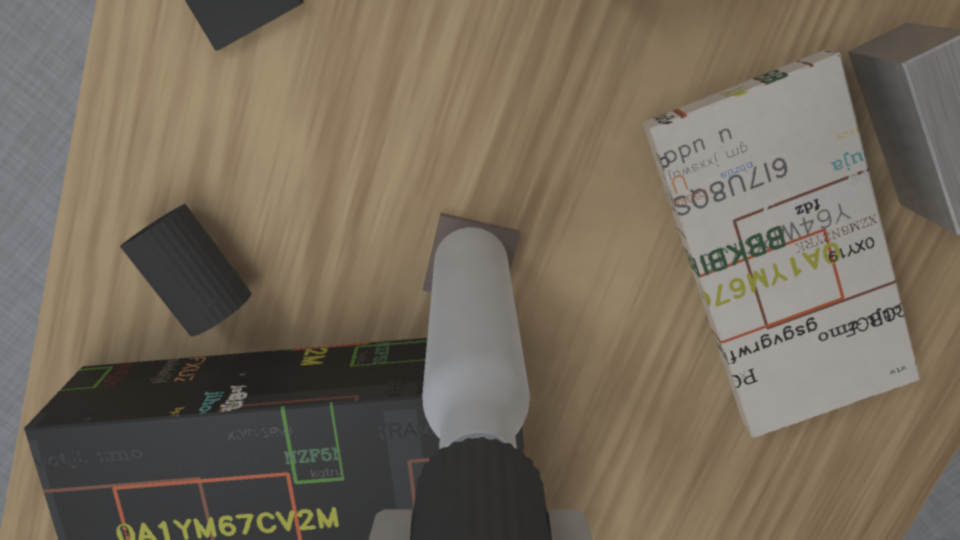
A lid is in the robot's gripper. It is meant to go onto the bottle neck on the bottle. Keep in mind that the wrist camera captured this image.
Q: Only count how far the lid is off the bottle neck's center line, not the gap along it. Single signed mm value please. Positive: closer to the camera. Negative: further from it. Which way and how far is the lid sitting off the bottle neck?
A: 0.9
